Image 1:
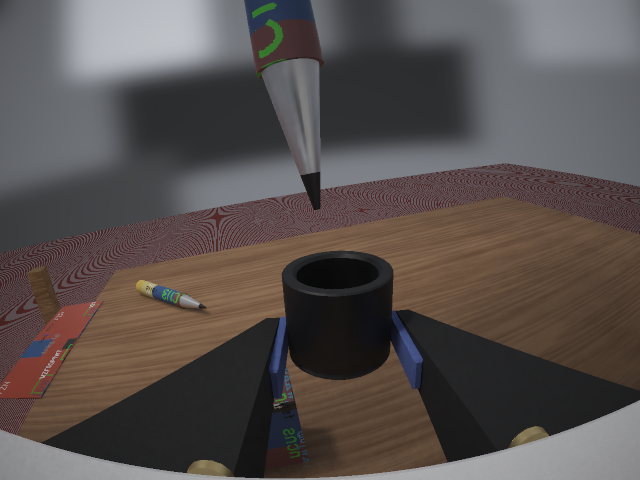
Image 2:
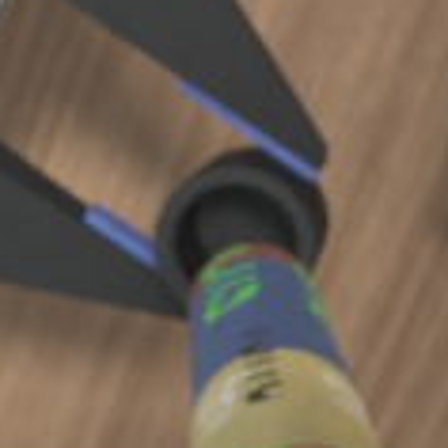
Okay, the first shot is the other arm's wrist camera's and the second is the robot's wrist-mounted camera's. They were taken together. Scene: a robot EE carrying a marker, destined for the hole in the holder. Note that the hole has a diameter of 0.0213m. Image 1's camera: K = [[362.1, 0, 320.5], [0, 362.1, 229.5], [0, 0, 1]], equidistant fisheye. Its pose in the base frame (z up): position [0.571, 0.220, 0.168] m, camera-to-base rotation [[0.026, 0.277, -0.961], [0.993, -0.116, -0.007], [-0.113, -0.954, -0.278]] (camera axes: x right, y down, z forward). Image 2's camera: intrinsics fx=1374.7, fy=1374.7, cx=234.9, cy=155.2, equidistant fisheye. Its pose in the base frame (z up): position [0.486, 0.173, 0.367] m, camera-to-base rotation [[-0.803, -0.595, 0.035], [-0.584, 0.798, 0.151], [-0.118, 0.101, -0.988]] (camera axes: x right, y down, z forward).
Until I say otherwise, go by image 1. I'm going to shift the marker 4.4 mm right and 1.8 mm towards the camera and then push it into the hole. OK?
No. Tilt the marker's rear end 8.1 deg right and 8.1 deg towards the camera, pivoting on its leading end. Then make that move, and push it straight in.
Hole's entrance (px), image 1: (337, 269)
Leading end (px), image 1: (317, 209)
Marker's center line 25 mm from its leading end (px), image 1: (298, 111)
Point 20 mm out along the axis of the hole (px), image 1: (334, 192)
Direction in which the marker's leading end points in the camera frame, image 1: [0.19, 0.97, 0.15]
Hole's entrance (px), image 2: (233, 247)
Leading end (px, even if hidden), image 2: (243, 254)
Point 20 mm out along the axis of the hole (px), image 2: (213, 274)
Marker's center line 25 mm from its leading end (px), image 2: (249, 287)
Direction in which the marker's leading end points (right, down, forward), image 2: [-0.03, -0.12, 0.99]
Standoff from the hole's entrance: 15.6 mm
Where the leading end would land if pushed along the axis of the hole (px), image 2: (257, 234)
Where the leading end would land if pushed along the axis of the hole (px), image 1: (320, 267)
